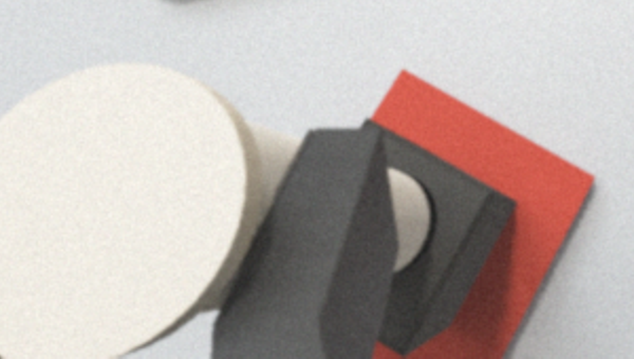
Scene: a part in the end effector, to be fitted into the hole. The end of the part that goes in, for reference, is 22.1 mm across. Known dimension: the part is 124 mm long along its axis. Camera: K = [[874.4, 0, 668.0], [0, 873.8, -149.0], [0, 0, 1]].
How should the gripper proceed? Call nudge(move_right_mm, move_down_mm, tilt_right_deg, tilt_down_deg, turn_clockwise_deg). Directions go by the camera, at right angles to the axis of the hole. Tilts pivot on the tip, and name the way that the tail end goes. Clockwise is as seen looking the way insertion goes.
nudge(0.0, 0.1, 0, 0, 0)
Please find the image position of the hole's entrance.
[387, 223]
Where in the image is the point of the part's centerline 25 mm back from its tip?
[351, 220]
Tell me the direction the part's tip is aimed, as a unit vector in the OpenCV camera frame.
[-0.09, 0.40, 0.91]
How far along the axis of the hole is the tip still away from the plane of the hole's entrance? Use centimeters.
Can't tell exactly when looking along the axis: about 0.00 to 2.30 cm. A look from the side would settle it.
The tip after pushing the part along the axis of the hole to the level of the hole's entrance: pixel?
[387, 223]
